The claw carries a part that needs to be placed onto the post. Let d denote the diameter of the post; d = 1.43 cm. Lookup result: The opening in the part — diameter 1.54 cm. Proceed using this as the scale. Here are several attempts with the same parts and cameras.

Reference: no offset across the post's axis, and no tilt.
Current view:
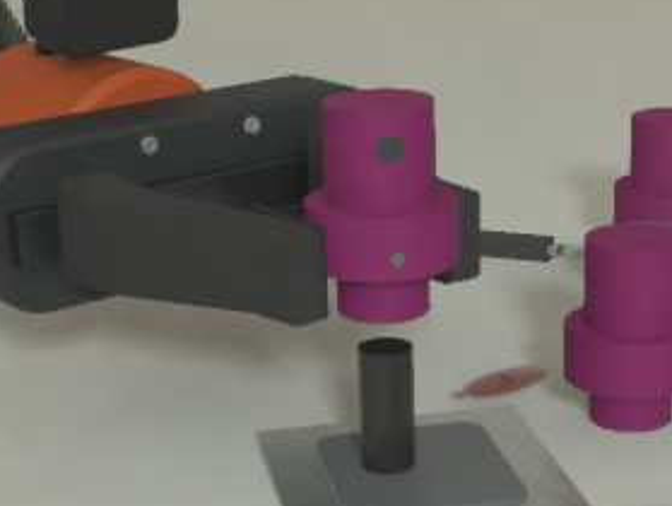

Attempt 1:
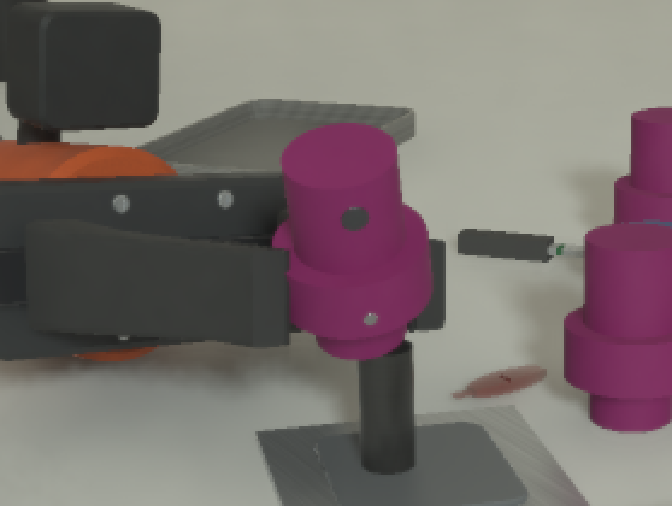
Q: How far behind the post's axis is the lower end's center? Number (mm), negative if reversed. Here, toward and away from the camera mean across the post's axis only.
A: 0
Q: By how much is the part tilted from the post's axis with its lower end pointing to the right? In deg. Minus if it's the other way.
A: 4
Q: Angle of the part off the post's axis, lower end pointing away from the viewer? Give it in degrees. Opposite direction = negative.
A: 20
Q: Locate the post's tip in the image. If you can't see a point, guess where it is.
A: x=385, y=346
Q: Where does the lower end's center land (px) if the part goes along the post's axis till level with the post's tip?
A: x=361, y=346
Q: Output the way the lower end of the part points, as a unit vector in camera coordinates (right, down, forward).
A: [0.09, 0.73, 0.67]

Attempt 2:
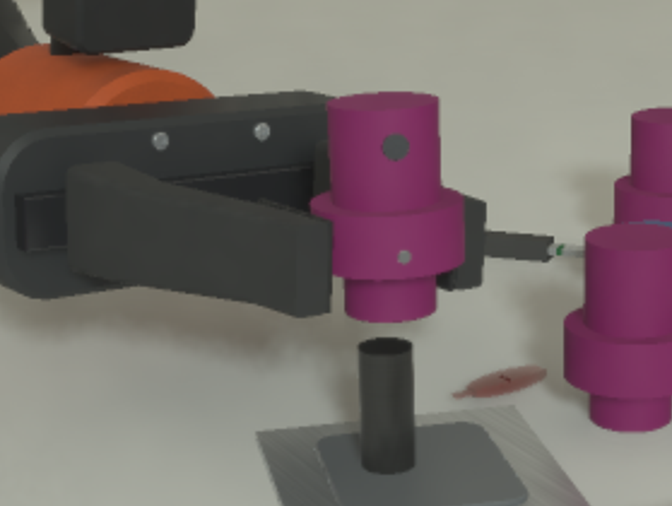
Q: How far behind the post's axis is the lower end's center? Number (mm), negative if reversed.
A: 3
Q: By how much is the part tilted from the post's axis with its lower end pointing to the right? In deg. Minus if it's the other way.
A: 1
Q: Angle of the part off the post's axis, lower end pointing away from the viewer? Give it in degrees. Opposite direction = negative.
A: -2
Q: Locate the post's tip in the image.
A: x=385, y=346
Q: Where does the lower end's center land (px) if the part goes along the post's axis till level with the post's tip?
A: x=391, y=342
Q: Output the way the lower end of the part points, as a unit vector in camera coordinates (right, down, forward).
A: [0.04, 0.94, 0.35]

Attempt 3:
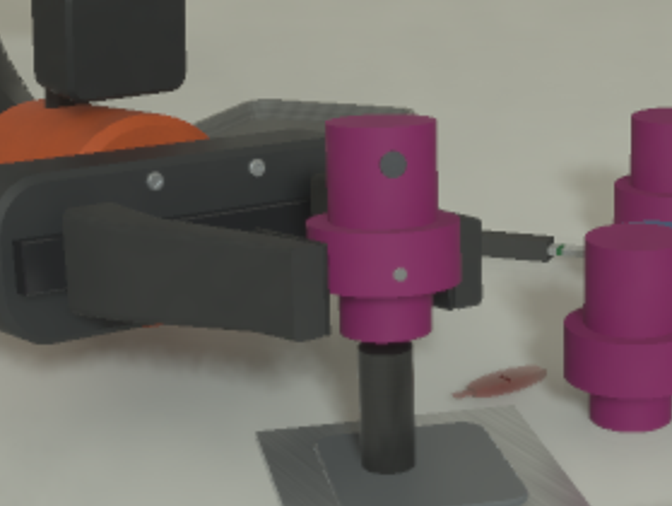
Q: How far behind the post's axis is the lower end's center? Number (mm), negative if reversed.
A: 0
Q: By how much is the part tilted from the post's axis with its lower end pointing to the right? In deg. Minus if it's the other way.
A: 0
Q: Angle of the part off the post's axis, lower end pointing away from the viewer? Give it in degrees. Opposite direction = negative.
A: -5
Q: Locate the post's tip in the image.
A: x=385, y=346
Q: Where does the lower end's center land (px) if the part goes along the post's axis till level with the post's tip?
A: x=386, y=346
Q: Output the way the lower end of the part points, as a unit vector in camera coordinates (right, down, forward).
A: [0.03, 0.96, 0.29]

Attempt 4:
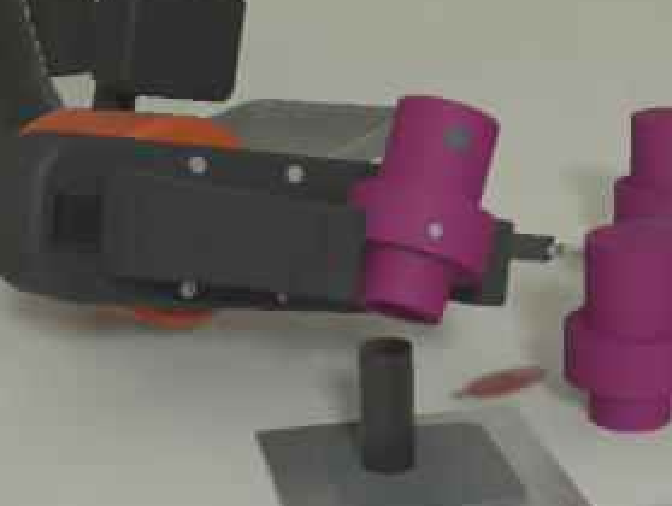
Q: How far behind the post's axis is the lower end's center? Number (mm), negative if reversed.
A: 5
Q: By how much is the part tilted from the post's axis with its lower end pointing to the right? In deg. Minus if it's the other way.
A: -16
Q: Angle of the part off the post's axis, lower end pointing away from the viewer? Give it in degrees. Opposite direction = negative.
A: -29
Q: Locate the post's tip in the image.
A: x=385, y=346
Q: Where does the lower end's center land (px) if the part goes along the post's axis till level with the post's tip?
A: x=397, y=340
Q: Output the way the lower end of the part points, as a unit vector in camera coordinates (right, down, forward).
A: [-0.26, 0.96, -0.10]

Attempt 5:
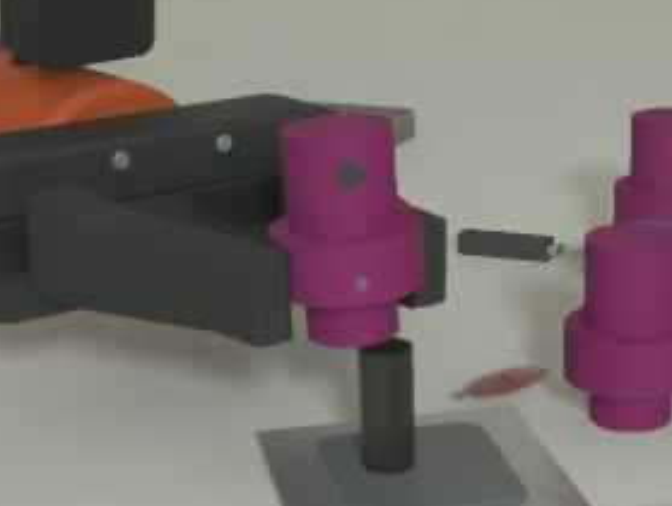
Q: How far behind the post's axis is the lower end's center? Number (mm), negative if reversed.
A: 1
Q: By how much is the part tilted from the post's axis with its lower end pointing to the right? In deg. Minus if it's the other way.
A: 3
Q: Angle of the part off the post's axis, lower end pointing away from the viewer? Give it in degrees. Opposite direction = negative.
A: 0
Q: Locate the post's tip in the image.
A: x=385, y=346
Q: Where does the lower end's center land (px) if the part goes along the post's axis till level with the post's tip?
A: x=354, y=345
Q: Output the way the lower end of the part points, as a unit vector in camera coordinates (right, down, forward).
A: [0.08, 0.92, 0.39]

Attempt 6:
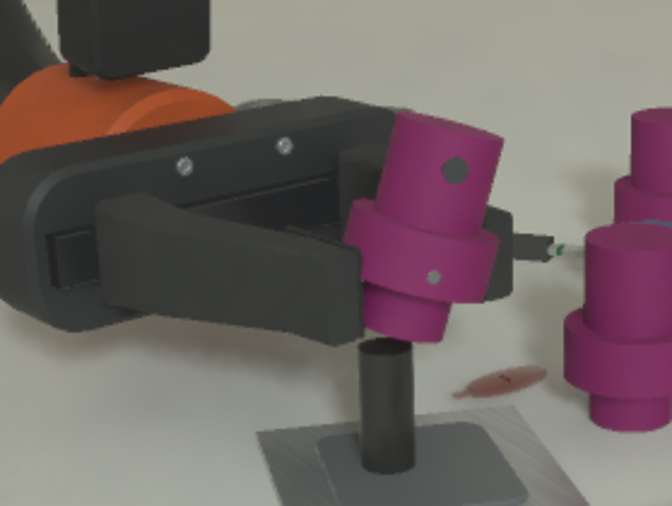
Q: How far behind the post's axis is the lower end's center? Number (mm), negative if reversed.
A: 3
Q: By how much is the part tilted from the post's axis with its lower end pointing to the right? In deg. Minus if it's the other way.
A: -16
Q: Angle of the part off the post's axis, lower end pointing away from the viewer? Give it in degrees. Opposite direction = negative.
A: -6
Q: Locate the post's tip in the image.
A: x=385, y=346
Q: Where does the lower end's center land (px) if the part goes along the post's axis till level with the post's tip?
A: x=398, y=342
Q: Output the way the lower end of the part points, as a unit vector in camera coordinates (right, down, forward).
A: [-0.24, 0.93, 0.27]

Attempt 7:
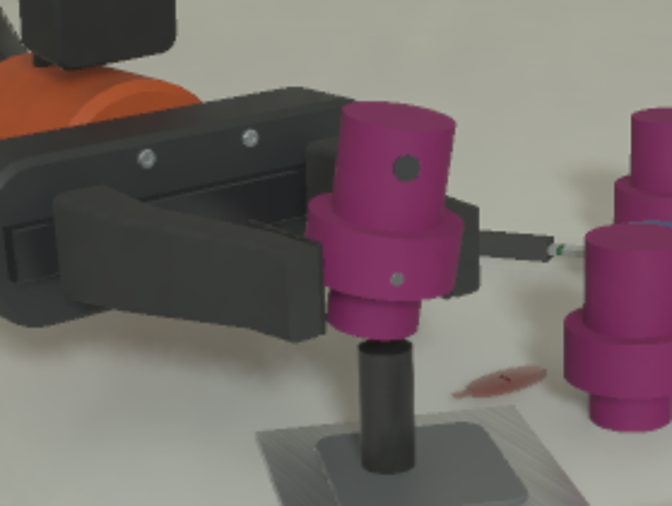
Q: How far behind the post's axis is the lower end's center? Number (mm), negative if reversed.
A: -4
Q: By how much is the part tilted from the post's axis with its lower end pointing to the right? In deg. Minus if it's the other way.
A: -9
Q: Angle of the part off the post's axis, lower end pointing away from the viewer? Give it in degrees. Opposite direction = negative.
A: 1
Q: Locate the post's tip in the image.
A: x=385, y=346
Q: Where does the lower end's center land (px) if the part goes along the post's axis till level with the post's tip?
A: x=372, y=351
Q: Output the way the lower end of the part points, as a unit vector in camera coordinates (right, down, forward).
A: [-0.13, 0.91, 0.40]
